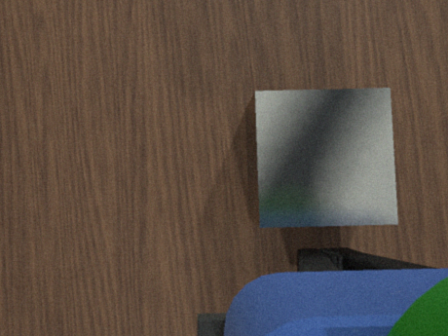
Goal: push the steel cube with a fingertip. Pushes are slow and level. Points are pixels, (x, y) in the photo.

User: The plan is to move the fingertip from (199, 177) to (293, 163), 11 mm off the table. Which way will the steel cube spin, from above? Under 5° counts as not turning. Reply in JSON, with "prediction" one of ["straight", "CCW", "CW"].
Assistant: {"prediction": "straight"}
